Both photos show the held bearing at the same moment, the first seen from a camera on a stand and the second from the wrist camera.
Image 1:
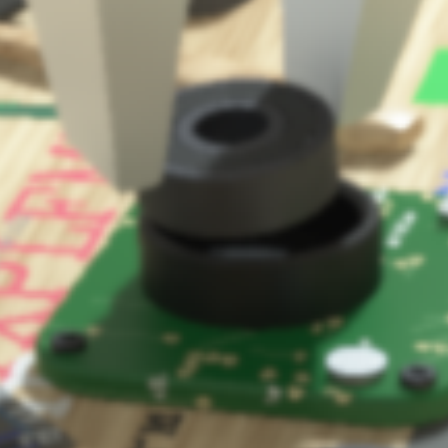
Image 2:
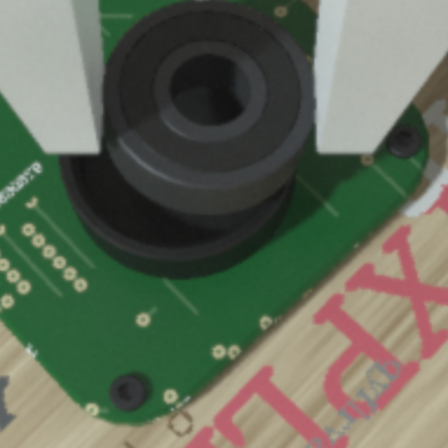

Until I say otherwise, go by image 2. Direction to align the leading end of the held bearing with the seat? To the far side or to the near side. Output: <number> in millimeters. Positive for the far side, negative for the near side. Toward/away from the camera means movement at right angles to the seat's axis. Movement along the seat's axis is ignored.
-1
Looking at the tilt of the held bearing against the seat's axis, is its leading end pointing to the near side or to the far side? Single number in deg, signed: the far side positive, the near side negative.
-3
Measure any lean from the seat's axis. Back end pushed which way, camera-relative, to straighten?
Toward the camera.
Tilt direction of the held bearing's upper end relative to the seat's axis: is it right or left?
Right
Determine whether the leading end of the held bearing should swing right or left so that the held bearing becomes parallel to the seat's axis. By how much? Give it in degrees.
7° right
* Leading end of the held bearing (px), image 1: [236, 183]
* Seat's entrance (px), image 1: [259, 211]
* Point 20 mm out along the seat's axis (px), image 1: [255, 57]
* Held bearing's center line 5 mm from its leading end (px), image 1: [232, 146]
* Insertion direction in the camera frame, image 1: [0.05, 0.90, 0.43]
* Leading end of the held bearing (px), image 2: [205, 120]
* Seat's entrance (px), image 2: [177, 145]
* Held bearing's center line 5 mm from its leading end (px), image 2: [208, 101]
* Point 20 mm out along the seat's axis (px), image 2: [165, 77]
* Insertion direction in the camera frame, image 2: [0.04, 0.31, 0.95]
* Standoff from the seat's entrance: 5 mm
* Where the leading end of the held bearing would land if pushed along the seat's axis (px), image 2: [207, 136]
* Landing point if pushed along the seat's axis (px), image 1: [237, 222]
